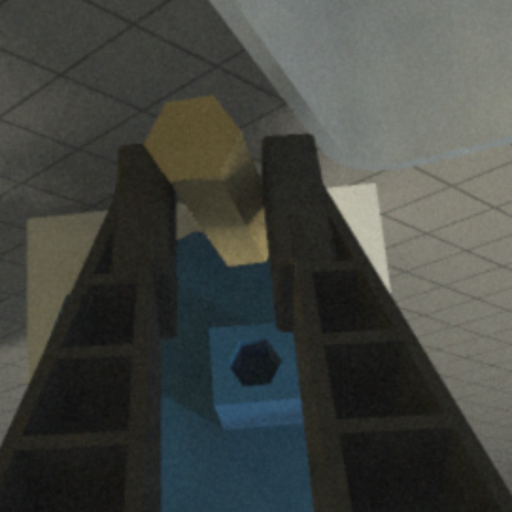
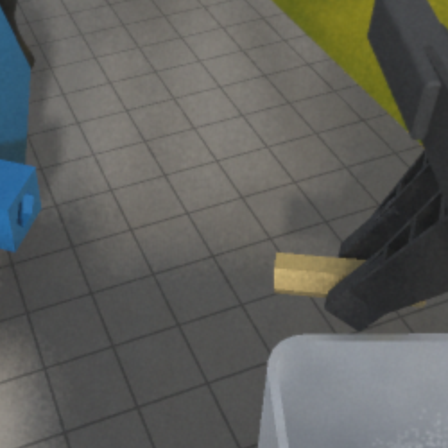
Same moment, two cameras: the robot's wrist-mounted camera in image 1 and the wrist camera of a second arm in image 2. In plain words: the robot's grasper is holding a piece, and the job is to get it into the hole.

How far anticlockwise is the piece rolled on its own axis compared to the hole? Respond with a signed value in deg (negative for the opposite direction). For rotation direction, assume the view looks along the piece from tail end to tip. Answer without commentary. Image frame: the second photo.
-0.9
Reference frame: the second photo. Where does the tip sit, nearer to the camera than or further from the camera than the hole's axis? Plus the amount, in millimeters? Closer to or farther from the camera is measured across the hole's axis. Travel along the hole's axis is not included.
Nearer, 2.7 mm
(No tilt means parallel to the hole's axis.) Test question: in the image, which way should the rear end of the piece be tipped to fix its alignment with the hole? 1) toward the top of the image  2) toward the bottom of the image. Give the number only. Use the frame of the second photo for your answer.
2
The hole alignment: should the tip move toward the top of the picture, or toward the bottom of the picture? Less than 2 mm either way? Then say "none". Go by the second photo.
none
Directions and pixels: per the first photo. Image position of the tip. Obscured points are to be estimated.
[244, 232]
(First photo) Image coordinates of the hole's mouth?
[254, 362]
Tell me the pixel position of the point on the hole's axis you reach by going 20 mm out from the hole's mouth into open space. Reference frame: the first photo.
[250, 339]
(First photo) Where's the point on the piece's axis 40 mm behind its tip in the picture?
[194, 143]
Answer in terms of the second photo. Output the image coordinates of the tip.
[275, 272]
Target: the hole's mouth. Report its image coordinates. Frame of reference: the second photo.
[25, 209]
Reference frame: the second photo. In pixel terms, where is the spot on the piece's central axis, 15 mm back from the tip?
[327, 277]
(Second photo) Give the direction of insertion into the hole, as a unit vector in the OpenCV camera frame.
[-0.94, -0.17, 0.31]
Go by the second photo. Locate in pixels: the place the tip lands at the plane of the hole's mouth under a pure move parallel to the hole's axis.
[21, 213]
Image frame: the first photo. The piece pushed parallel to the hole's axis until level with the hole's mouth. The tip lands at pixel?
[266, 365]
